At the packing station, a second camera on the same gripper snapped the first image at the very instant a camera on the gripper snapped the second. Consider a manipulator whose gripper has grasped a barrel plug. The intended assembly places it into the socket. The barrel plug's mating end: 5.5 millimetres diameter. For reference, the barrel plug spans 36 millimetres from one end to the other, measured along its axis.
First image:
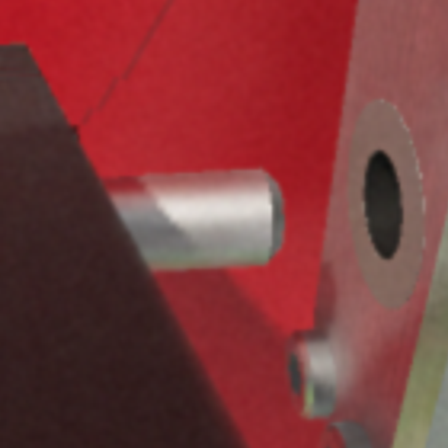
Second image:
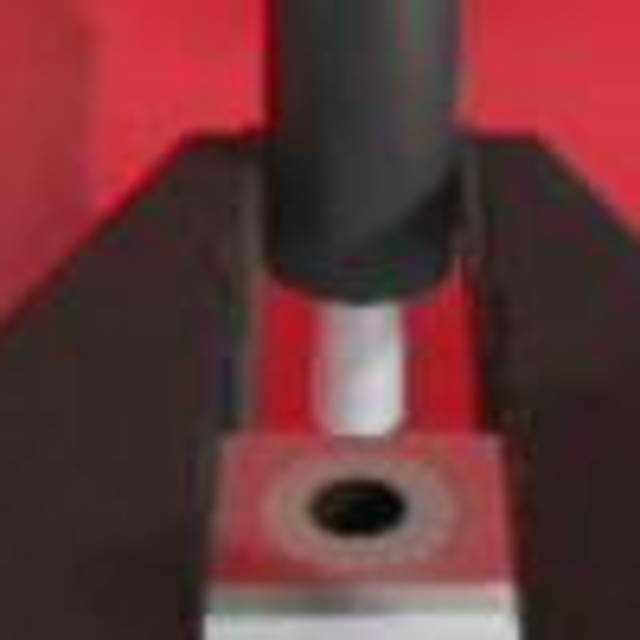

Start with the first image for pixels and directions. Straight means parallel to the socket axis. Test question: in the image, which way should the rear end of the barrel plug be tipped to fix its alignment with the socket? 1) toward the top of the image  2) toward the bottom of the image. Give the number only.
2

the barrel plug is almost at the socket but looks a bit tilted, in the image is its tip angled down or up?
its tip is angled down.

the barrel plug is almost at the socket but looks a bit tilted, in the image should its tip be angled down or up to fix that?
its tip should be angled up.
